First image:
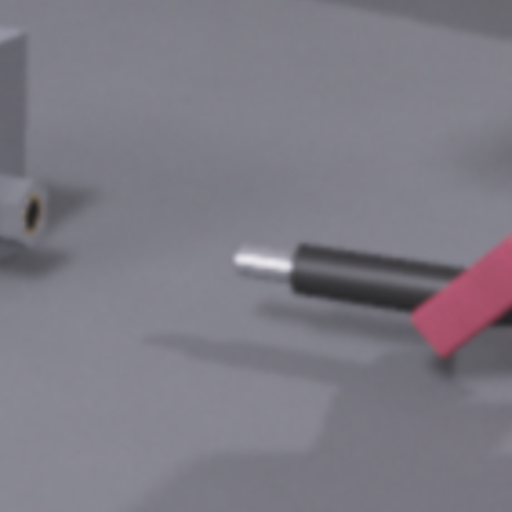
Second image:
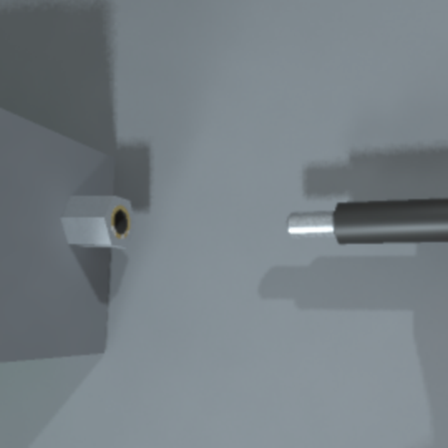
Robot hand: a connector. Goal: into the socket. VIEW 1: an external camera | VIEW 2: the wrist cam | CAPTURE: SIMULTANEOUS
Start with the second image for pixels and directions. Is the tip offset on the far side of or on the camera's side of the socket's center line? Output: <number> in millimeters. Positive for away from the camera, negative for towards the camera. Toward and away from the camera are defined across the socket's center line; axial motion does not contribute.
1.4

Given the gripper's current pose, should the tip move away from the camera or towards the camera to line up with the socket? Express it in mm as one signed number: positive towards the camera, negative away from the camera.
1.4

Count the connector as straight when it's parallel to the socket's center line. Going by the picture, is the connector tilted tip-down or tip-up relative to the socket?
tip-down

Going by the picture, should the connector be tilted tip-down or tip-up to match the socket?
tip-up
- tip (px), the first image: (237, 259)
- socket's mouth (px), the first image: (31, 214)
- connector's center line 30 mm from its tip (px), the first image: (410, 286)
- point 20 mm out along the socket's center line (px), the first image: (133, 232)
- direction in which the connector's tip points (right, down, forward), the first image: [-0.86, -0.08, 0.50]
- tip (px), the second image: (289, 225)
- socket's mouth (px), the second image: (120, 222)
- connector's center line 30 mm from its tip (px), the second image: (431, 220)
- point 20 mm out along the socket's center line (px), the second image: (201, 222)
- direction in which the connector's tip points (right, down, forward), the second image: [-0.97, 0.00, 0.25]
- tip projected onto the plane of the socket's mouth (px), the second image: (124, 224)
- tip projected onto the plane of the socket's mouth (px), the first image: (31, 222)
